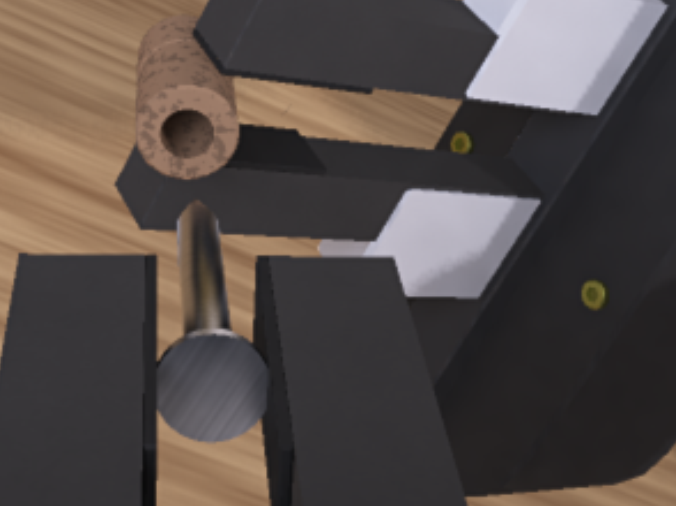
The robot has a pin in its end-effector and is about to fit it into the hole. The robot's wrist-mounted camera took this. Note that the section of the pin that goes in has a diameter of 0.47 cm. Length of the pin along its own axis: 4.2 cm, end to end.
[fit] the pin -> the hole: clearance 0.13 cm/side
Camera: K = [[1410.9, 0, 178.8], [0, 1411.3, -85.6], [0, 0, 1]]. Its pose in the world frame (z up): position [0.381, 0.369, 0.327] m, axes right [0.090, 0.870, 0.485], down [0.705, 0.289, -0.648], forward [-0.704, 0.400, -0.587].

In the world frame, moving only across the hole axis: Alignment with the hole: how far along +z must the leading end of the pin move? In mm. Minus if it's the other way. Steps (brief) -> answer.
Move right ≈ -0.6 mm, along [0.06, 0.86, 0.51]
Move farther from the camera ≈ 3.8 mm, along [0.46, 0.44, -0.77]
z: -0.6 × 0.51 + 3.8 × -0.77 = -3.2 mm
=> -3.2

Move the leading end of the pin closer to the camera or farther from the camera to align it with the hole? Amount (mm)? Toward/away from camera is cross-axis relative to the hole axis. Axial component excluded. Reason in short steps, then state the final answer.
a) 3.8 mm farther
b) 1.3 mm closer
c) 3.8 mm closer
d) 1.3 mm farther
Tip at (195, 201), hole at (187, 133)
Gap along the axis ≈ 25.1 mm
Pushed straight in, it lands at (190, 108)
Its miss has a component of 25.6 px closer to the camera
Scale that way ≈ 6.76 px/mm
Offset = 25.6 / 6.76 = 3.8 mm
=> a

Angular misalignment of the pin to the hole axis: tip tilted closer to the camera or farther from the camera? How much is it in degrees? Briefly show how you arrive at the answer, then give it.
If it were straight, the pin would be seen about 29° from end-on
It's seen about 23° from end-on
Its back end leans 29 - 23 = 6° closer to the camera, so its tip points farther from the camera
=> 6° farther

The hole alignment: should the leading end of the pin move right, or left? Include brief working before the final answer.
Tip at (195, 201), hole at (187, 133)
Gap along the axis ≈ 25.1 mm
Pushed straight in, it lands at (190, 108)
Its miss has a component of 4.7 px right
Scale that way ≈ 7.46 px/mm
Offset = 4.7 / 7.46 = 0.6 mm
=> Left

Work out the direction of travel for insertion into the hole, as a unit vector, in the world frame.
[-0.89, 0.28, -0.37]

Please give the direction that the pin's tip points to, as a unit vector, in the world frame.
[-0.83, 0.32, -0.46]
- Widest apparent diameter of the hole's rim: 54 px
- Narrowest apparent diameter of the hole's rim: 49 px
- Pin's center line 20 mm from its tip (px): (202, 277)
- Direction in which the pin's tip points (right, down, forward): [-0.02, -0.19, 0.98]
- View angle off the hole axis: 27°
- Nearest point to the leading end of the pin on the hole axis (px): (191, 230)
